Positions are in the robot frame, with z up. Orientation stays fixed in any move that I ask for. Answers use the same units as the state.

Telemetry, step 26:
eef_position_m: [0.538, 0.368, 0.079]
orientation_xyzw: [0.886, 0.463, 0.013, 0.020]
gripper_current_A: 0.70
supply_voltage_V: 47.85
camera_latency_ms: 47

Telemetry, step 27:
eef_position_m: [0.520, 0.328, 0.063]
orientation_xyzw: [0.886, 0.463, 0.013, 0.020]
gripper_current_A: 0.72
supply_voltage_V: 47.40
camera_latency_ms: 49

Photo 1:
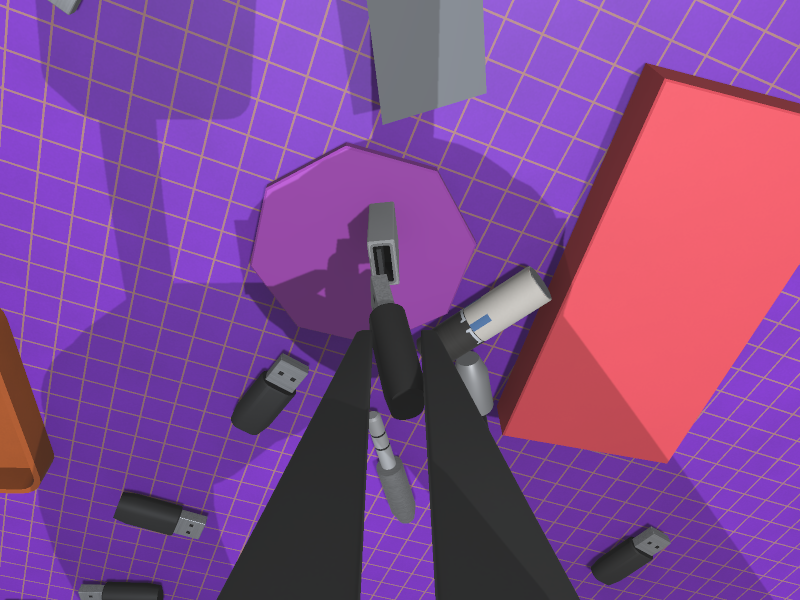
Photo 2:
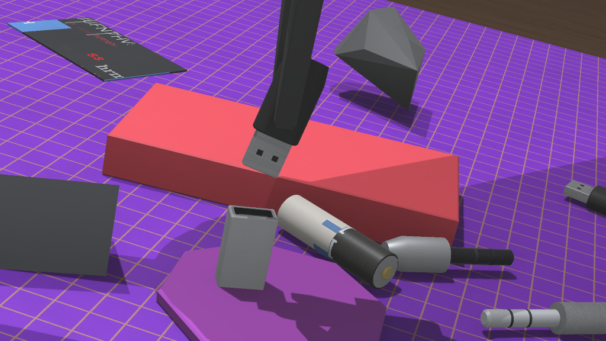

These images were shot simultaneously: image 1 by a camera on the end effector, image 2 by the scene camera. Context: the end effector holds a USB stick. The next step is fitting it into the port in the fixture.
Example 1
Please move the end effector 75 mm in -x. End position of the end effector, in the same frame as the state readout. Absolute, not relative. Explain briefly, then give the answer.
Now at [0.520, 0.328, 0.063]
Move by [-0.075, 0.000, 0.000]
x: 0.520 - 0.075 = 0.445
y: 0.328 + 0.000 = 0.328
z: 0.063 + 0.000 = 0.063
=> [0.445, 0.328, 0.063]
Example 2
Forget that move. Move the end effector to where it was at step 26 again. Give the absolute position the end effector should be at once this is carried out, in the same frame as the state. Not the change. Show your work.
Now at [0.520, 0.328, 0.063]
Move by [0.018, 0.040, 0.016]
x: 0.520 + 0.018 = 0.538
y: 0.328 + 0.040 = 0.368
z: 0.063 + 0.016 = 0.079
=> [0.538, 0.368, 0.079]
